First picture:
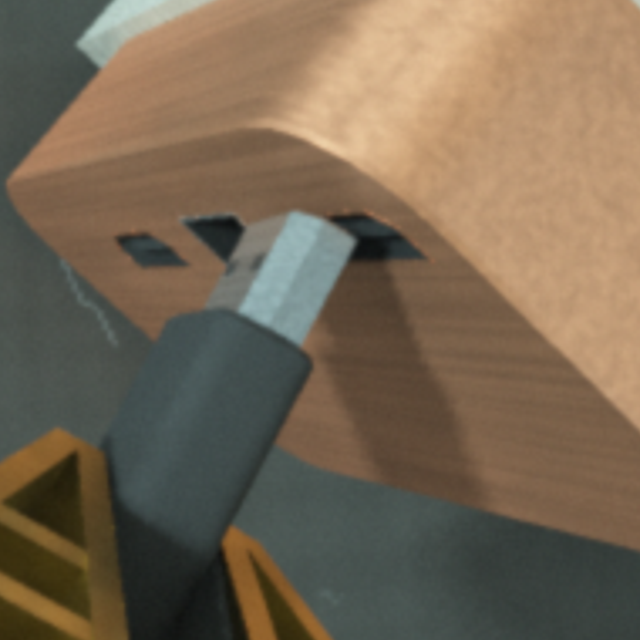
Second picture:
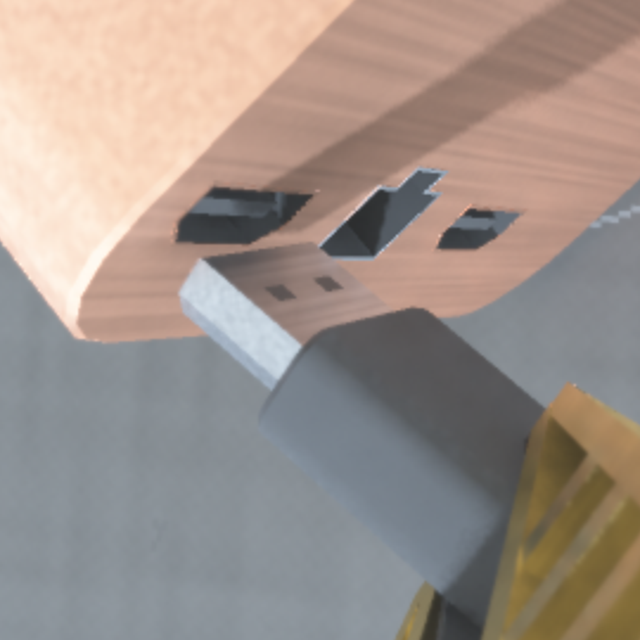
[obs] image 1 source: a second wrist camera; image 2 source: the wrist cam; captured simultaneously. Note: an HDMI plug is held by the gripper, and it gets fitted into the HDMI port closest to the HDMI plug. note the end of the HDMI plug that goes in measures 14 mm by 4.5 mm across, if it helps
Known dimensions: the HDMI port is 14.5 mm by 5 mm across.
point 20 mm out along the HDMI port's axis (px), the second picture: (438, 462)
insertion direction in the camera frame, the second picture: [-0.63, -0.74, 0.23]
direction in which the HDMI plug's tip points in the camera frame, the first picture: [0.48, -0.87, 0.13]
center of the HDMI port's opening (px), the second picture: (239, 217)
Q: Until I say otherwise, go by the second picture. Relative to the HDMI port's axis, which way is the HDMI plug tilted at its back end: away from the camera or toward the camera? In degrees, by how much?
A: 4.2° toward
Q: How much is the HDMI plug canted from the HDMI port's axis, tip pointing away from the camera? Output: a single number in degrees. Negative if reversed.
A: 4.2
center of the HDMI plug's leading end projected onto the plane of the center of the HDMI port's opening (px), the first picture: (312, 210)
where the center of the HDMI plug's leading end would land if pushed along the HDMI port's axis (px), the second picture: (220, 251)
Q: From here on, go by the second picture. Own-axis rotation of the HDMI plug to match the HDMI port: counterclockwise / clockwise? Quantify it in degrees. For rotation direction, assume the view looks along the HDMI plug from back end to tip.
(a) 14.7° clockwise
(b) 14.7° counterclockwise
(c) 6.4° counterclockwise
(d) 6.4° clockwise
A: d
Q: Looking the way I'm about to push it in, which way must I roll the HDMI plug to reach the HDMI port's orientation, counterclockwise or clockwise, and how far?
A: Clockwise, 6.4°.
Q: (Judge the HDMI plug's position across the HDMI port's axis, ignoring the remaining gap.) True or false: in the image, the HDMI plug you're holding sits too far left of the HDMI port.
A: True
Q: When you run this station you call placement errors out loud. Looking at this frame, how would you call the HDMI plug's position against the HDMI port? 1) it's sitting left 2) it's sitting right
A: 1
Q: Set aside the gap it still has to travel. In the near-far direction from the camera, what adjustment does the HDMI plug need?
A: Move it nearer the camera.
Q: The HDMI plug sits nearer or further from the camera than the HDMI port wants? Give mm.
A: Further, 3 mm.
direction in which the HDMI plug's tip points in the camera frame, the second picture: [-0.74, -0.61, 0.28]
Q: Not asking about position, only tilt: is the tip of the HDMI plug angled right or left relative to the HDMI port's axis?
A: left
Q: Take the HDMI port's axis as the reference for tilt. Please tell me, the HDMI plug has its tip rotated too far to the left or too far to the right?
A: Too far to the left.
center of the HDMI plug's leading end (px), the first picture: (296, 230)
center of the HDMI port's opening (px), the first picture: (355, 238)
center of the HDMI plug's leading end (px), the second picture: (239, 274)
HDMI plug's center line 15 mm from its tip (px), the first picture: (201, 408)
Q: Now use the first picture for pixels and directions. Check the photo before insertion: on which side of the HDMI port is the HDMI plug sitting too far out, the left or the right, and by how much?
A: The left, 4 mm
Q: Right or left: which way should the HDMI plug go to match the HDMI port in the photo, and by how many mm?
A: Right, 4 mm
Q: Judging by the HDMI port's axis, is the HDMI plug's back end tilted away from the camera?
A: yes
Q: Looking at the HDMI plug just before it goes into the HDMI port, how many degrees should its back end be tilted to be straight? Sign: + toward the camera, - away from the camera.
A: +3.1°
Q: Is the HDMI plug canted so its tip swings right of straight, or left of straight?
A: Left
